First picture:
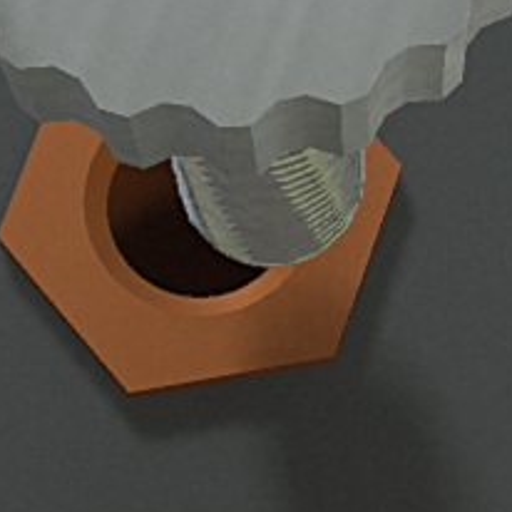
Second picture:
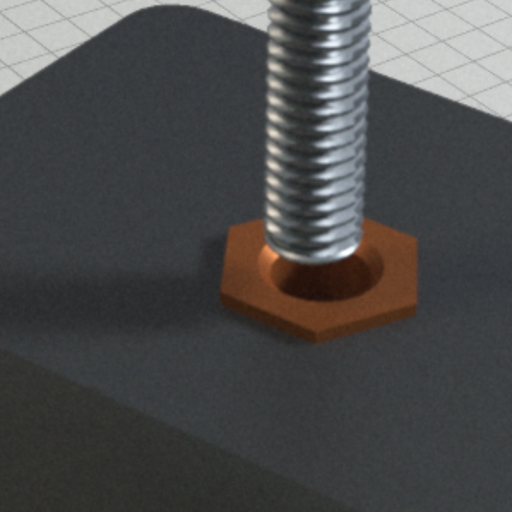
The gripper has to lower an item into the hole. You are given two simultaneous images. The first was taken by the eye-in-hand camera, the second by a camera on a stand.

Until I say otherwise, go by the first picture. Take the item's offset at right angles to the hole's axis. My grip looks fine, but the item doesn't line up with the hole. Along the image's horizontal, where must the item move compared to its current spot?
To the left of it.

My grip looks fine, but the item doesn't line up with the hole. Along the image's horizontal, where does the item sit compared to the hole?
To the right of it.

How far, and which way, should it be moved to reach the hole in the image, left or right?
5 mm left

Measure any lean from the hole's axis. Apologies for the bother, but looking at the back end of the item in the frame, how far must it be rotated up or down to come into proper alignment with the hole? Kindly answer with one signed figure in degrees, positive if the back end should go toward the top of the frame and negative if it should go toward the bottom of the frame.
+2°

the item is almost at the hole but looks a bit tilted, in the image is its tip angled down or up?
its tip is angled up.

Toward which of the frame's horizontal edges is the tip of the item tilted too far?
Toward the top edge

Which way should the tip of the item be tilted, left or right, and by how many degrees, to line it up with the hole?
Left, 3 degrees

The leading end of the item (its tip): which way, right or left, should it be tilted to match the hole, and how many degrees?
Left, 3°
